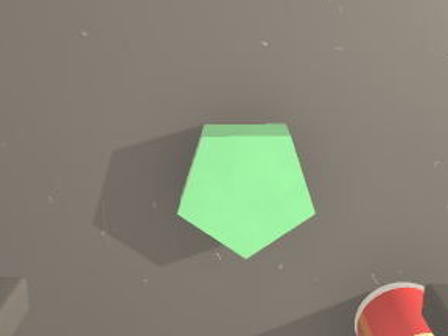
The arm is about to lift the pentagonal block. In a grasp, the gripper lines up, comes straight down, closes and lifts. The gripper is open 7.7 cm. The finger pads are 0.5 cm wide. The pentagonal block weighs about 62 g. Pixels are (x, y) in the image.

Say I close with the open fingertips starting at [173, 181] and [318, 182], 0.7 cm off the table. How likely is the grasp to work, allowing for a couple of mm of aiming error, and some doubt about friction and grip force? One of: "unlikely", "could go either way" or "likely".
likely
